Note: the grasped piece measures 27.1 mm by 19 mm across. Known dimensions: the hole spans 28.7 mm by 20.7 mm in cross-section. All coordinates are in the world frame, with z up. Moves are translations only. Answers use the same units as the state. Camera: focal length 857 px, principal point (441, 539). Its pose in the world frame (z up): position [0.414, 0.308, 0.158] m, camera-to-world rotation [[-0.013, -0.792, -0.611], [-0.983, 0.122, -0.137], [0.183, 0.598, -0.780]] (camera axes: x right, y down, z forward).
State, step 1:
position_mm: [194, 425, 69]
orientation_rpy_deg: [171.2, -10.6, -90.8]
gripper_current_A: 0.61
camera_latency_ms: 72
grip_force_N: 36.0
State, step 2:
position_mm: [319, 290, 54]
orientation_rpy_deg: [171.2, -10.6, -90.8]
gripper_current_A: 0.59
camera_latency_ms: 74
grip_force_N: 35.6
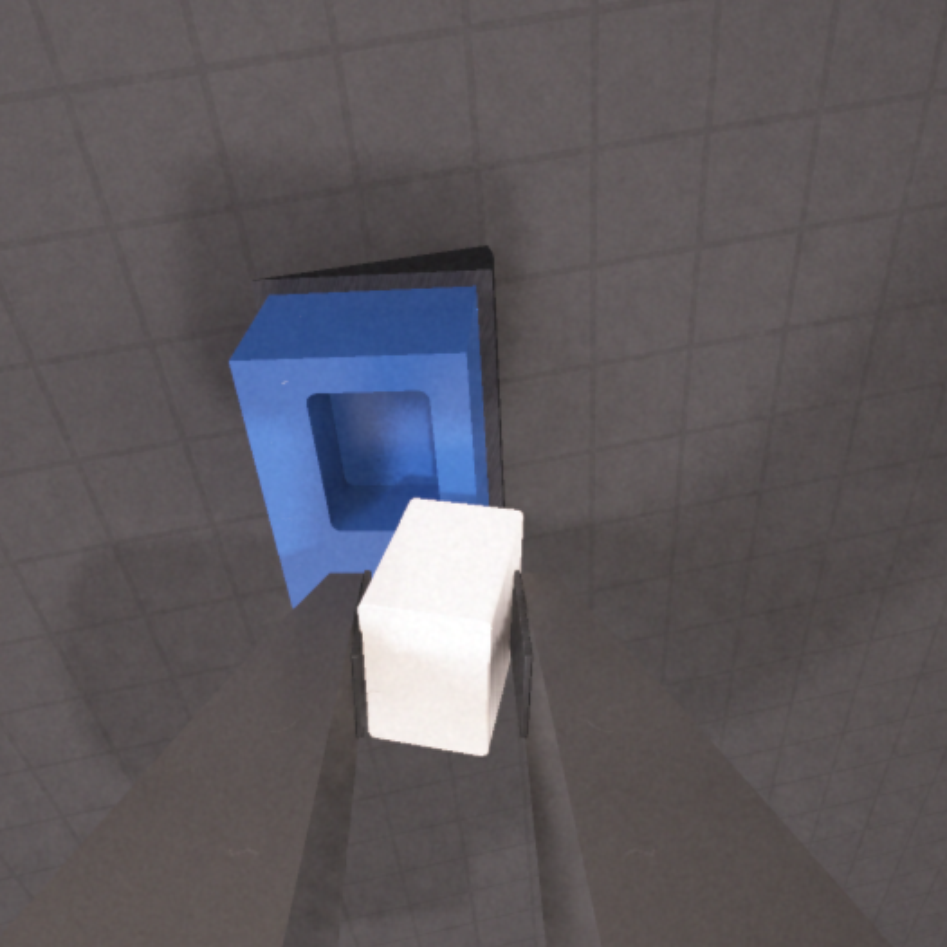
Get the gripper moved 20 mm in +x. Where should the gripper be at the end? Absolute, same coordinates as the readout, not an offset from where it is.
[339, 290, 54]
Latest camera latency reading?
74 ms
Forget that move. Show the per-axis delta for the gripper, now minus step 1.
[125, -135, -15]
